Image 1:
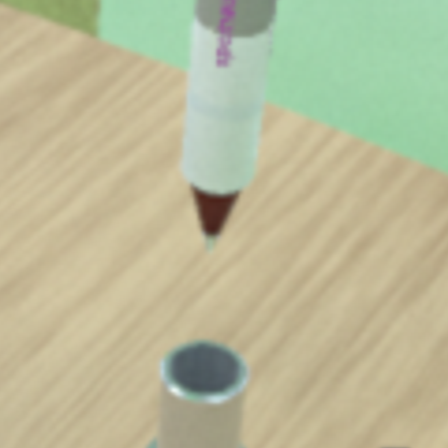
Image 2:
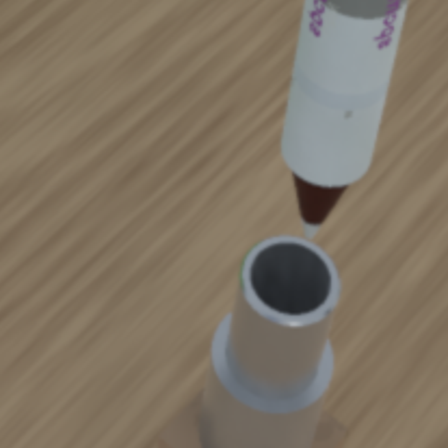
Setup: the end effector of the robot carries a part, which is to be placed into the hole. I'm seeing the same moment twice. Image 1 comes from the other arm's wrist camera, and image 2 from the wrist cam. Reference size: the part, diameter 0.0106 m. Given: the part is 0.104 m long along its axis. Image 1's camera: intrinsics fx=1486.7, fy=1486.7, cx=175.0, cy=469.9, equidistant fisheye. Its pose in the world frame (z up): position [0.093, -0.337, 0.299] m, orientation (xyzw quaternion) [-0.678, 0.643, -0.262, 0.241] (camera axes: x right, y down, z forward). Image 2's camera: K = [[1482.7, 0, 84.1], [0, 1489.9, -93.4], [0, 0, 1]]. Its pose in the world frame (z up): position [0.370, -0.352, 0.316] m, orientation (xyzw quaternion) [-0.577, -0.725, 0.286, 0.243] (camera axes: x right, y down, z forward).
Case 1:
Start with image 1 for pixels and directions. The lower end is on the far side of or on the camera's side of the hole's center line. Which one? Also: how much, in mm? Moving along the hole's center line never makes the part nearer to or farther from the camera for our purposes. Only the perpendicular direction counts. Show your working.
Image 1: lower end at (209, 249), hole at (204, 368)
Image 2: lower end at (309, 235), hole at (290, 278)
Let g be the gap along the axis, d the offset away from image 1's camera, and s the offset to the right in image 1
s ≈ -0.8 mm
In image 1 it looks 18.0 mm out along the axis: 0.72 g + 0.7 d = 18.0
In image 2 it looks 5.6 mm out along the axis: 0.52 g - 0.85 d - 0.04 s = 5.6
Solving: g = 19.7 mm, d = 5.5 mm
Answer: 5.5 mm to the far side
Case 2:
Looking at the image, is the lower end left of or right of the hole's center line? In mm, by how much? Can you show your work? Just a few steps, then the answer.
Lower end at (209, 249), hole at (204, 368)
Gap along the axis ≈ 19.8 mm
Pushed straight in, it lands at (201, 344)
Its miss has a component of 4.8 px left
Scale that way ≈ 6.3 px/mm
Offset = 4.8 / 6.3 = 0.8 mm
Answer: 0.8 mm left
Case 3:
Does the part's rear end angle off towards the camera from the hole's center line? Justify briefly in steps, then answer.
Lower end at (209, 249)
30 mm back along its center line: (226, 94)
If it were straight, that would be at (222, 84)
The difference has a component of 9.4 px towards the camera
At about 3.98 px/mm, that's 9.4 / 3.98 = 2.4 mm
Its rear end leans asin(2.4 / 30) = 5° that way, so its lower end points away from the camera
Answer: yes
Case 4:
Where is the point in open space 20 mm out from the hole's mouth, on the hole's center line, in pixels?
(212, 272)
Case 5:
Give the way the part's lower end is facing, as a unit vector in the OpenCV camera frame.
[-0.06, 0.60, 0.80]
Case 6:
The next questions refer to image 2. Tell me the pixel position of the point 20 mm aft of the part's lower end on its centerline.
(330, 130)
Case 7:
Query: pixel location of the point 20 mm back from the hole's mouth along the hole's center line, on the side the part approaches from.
(309, 196)
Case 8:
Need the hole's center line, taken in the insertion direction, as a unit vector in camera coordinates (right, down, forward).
[-0.02, 0.70, 0.72]
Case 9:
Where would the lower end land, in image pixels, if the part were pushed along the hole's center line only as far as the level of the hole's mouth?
(289, 314)
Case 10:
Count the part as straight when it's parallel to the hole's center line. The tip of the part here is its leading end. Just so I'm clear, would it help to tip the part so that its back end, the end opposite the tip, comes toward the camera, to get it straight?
Yes
